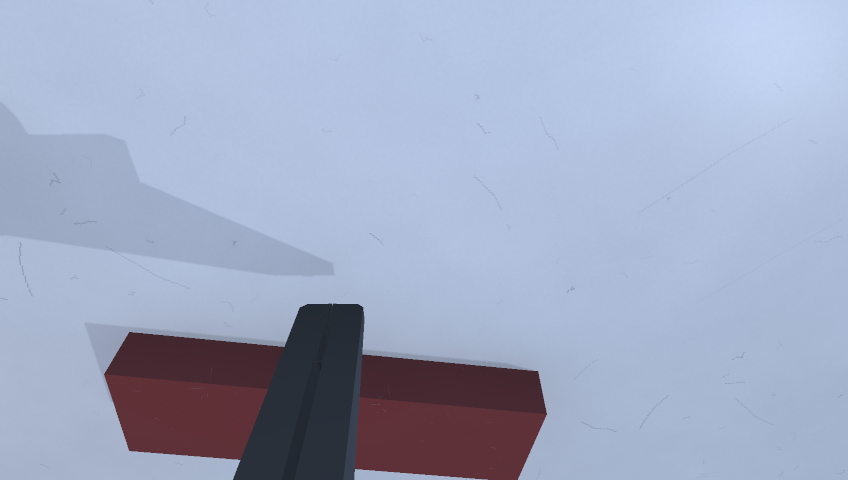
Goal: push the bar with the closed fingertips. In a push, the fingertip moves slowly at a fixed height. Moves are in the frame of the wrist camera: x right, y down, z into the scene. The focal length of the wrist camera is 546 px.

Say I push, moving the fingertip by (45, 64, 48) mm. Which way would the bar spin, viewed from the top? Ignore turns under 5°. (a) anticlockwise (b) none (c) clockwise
c

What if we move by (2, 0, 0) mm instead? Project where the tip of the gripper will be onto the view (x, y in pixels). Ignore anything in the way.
(341, 308)

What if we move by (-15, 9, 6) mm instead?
(280, 338)

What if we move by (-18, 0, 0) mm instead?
(262, 308)
